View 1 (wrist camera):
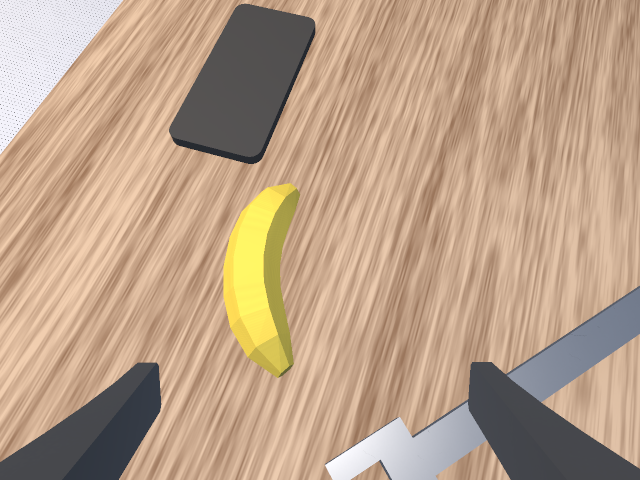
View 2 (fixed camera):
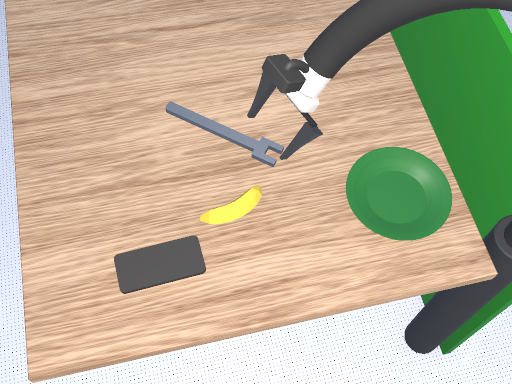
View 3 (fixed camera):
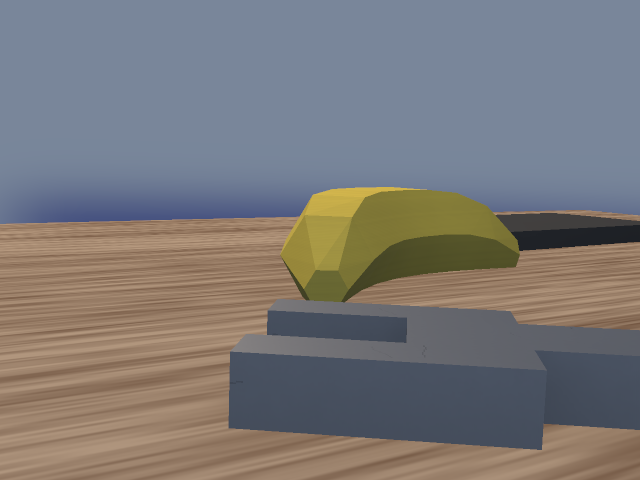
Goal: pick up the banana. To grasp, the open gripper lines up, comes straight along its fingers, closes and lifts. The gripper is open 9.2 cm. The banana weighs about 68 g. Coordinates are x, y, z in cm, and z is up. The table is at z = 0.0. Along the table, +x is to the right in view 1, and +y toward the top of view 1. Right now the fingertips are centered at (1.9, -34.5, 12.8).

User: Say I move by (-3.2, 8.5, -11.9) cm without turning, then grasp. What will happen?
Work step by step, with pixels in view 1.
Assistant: Open fingertips: (190, 265) and (338, 265)
Their height above the table: 0.9 cm
Way in: clear.
The fingers overlap it by 3.0 cm from their tips.
Width at the pads: 3.4 cm
Once gripped, the pads press on it head-on.
Weight: about 68 g
Center of mass: (260, 266)
The pads can hold that.
Answer: It's held firmly, and lifts cleanly.
